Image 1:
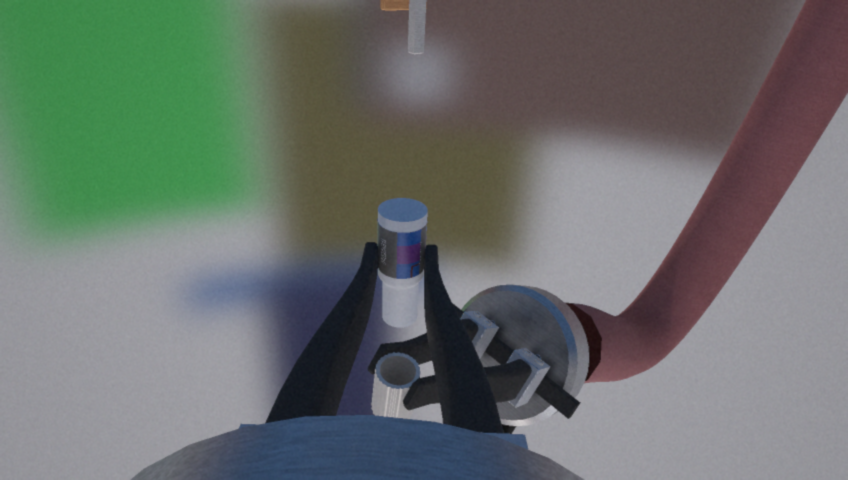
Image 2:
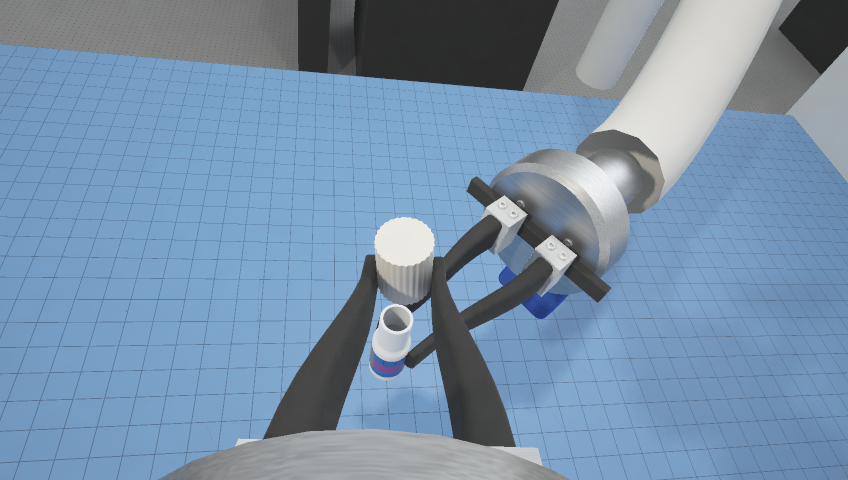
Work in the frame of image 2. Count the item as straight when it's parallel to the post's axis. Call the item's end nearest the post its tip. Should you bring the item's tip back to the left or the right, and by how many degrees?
The left, 6.5°
